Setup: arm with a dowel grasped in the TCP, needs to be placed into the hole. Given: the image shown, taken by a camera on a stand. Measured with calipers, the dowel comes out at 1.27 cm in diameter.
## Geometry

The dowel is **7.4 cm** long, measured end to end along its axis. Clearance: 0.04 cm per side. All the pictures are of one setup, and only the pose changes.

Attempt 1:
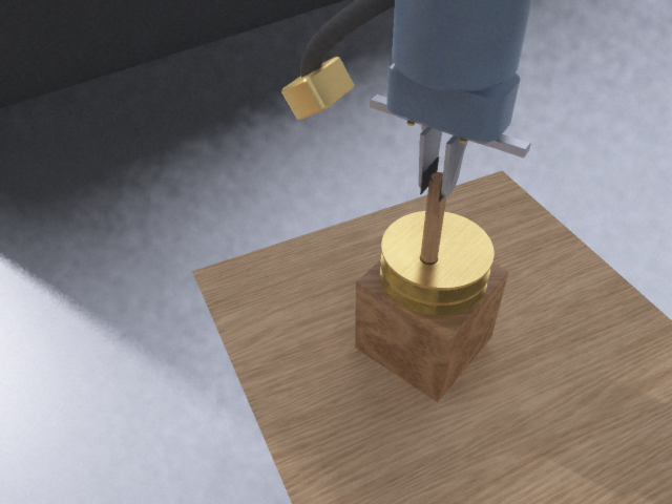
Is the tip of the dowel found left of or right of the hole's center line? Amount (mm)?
0 mm
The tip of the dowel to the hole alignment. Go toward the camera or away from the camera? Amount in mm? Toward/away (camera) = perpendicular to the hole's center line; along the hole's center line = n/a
0 mm
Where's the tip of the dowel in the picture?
[428, 257]
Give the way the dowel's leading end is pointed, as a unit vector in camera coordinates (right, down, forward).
[0.01, 0.72, 0.69]
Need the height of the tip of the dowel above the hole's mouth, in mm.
1

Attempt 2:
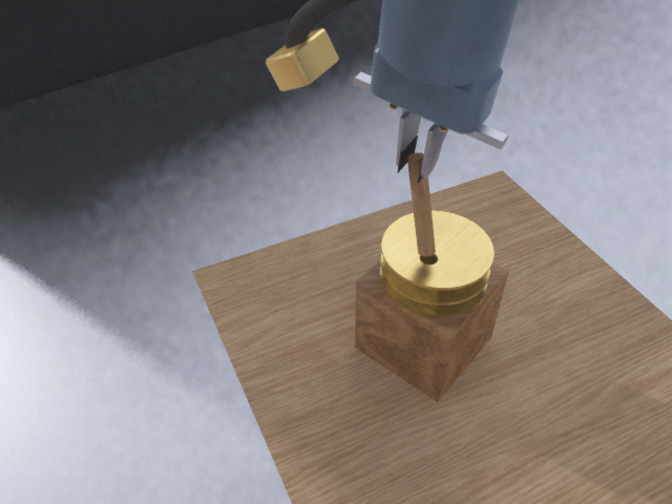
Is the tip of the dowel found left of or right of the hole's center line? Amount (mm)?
2 mm left
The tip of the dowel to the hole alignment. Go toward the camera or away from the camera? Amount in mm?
4 mm away
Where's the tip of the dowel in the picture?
[426, 253]
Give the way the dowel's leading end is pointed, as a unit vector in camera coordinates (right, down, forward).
[0.15, 0.89, 0.42]
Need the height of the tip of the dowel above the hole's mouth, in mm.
9

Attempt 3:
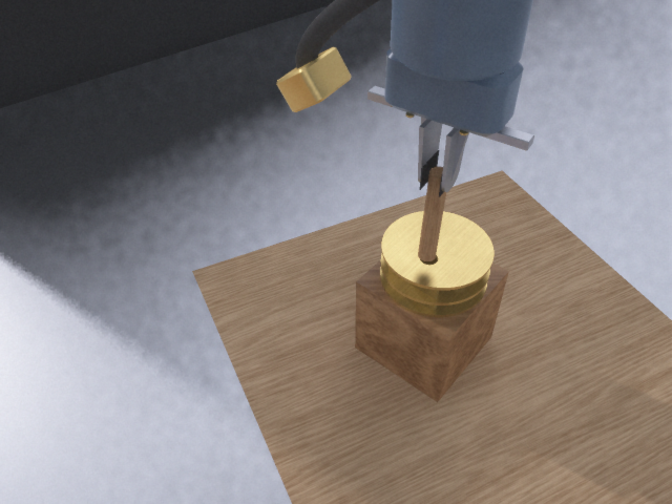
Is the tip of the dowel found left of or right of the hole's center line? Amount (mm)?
2 mm left
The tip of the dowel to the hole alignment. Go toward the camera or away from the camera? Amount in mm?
10 mm away
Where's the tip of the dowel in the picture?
[426, 256]
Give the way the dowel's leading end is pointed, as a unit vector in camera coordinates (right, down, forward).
[-0.02, 0.74, 0.68]
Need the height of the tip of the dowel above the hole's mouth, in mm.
11

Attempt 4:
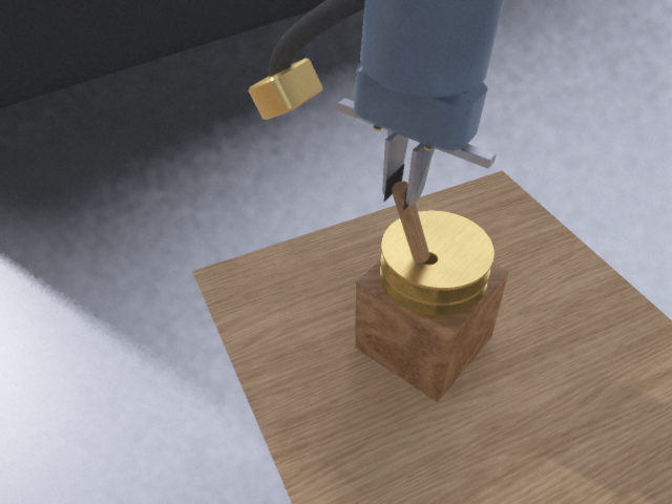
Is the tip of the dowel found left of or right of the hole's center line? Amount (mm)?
6 mm left
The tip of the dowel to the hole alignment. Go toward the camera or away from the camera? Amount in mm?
3 mm away
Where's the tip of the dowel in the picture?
[421, 256]
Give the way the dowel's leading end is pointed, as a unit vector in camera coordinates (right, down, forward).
[0.28, 0.61, 0.74]
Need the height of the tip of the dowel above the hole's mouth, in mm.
3

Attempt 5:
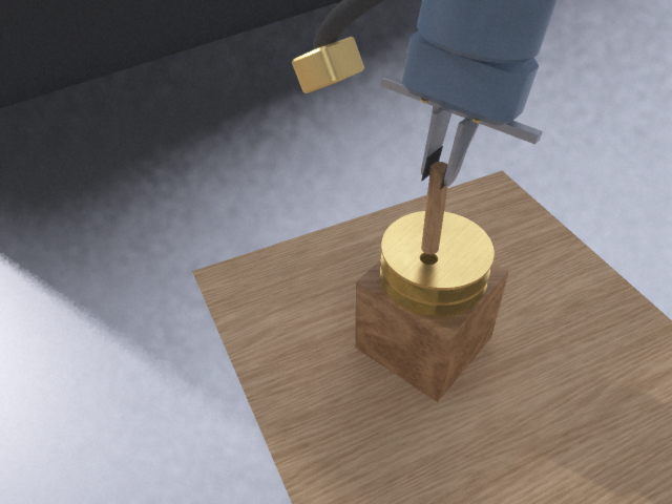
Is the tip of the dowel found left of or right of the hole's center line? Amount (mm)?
0 mm
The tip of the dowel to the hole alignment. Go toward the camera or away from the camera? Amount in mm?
0 mm
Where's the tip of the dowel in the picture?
[429, 249]
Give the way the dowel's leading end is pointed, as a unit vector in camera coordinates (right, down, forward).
[0.01, 0.72, 0.69]
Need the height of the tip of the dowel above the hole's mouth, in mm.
9

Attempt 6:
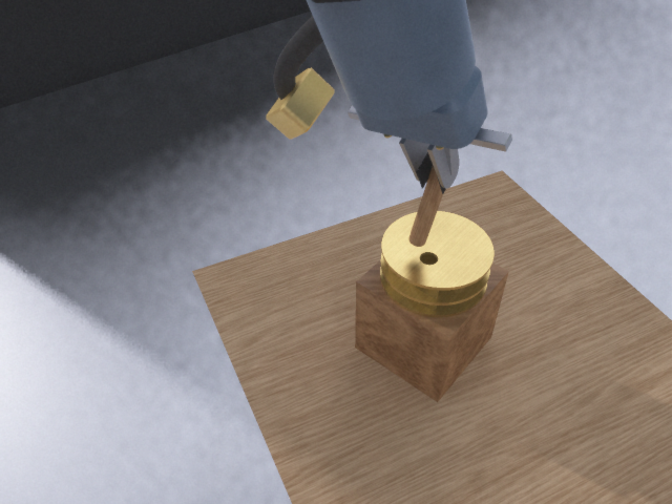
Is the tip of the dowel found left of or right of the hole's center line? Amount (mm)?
10 mm left
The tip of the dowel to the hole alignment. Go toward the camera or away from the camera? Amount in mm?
4 mm toward
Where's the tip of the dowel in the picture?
[416, 241]
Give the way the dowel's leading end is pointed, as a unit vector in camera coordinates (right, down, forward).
[-0.13, 0.64, 0.76]
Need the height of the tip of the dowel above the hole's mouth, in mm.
12

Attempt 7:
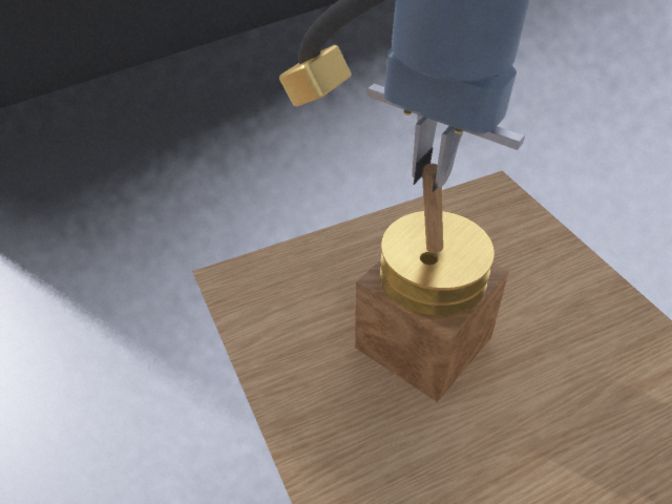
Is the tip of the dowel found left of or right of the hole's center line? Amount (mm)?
3 mm right
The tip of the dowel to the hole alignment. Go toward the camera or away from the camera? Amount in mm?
8 mm toward
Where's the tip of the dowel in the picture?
[434, 248]
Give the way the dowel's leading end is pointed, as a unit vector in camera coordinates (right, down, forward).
[0.14, 0.71, 0.69]
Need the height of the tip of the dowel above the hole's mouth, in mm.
3

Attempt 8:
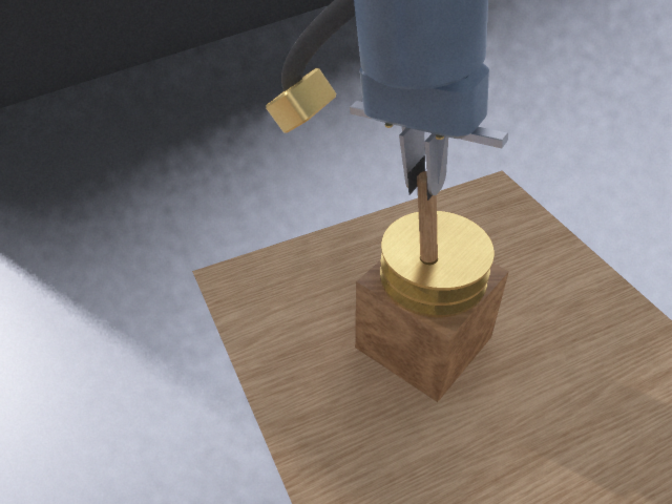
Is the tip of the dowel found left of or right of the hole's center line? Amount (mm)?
0 mm
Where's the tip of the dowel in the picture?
[429, 257]
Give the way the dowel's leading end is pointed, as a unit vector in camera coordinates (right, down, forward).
[0.12, 0.73, 0.67]
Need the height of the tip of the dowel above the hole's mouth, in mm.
1
